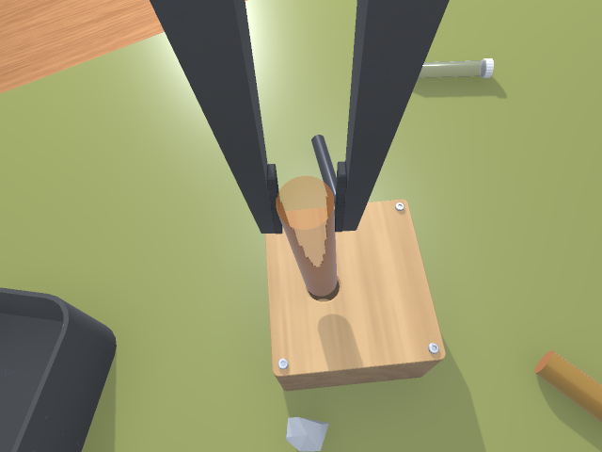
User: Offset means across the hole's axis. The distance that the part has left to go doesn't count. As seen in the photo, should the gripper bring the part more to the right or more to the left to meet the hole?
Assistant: It should bring it more to the right.
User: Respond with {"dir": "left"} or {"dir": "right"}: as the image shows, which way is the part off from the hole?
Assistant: {"dir": "left"}
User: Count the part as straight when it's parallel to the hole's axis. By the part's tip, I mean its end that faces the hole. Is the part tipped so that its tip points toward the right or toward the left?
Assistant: Its tip points toward the right.
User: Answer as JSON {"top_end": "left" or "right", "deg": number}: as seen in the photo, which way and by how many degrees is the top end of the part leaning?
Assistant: {"top_end": "left", "deg": 2}
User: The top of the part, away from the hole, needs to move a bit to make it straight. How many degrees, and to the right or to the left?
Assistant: 2° to the right
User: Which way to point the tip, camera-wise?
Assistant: Toward the camera.
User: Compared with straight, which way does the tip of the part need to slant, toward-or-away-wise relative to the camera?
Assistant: Toward the camera
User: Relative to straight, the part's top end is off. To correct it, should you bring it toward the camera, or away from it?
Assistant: away
